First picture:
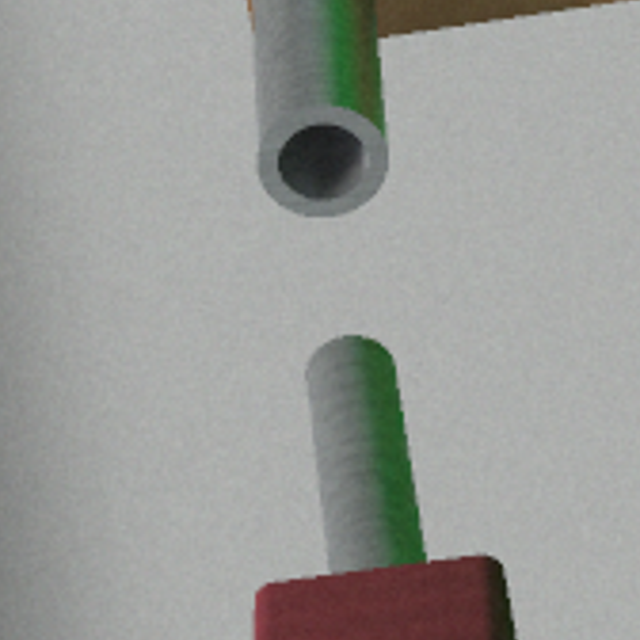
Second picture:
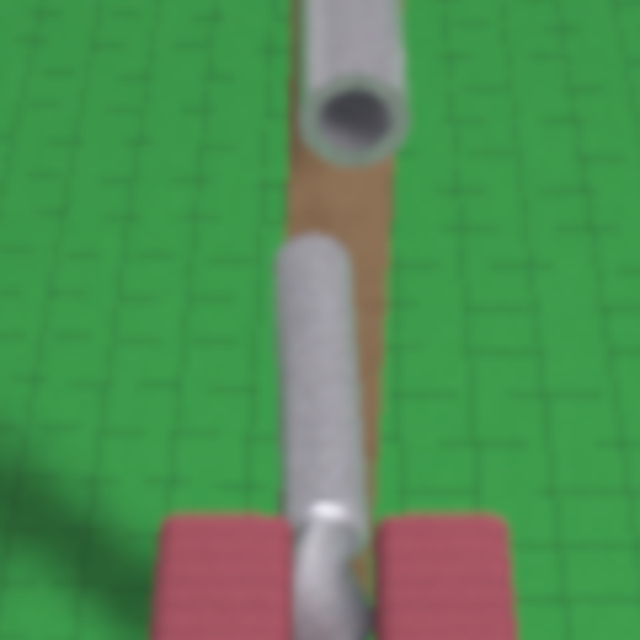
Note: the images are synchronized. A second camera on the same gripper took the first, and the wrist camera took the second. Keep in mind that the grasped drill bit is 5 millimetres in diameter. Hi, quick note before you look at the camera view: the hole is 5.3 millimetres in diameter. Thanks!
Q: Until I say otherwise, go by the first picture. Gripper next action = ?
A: Swing the grasped drill bit's tail end 3° left, pivoting on its leading end. Move the grasped drill bit 0.8 mm left and 3.1 mm towards the camera. Then push it straight in.
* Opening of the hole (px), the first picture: (322, 162)
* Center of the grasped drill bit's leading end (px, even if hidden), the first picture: (349, 367)
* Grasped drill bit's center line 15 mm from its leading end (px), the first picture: (373, 535)
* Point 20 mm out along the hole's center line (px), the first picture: (334, 366)
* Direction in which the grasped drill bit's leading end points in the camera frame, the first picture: [-0.04, -0.65, 0.76]
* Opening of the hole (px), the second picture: (354, 120)
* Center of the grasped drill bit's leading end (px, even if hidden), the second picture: (311, 260)
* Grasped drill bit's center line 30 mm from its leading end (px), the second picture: (328, 597)
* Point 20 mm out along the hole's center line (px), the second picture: (362, 290)
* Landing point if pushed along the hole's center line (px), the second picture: (309, 126)
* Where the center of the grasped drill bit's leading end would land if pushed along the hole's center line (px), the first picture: (339, 205)
